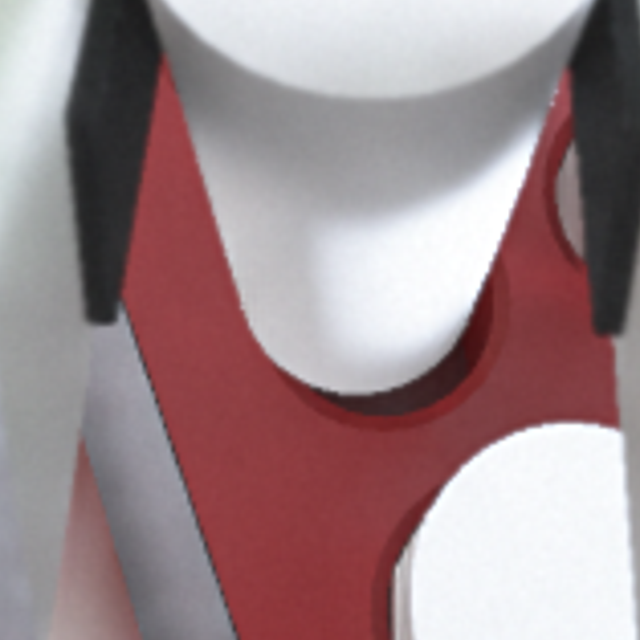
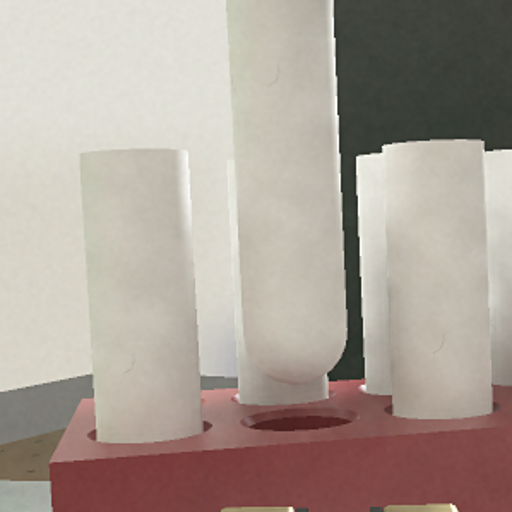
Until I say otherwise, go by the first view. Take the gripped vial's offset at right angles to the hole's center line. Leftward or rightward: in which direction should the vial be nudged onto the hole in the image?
Rightward
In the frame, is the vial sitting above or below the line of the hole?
Below
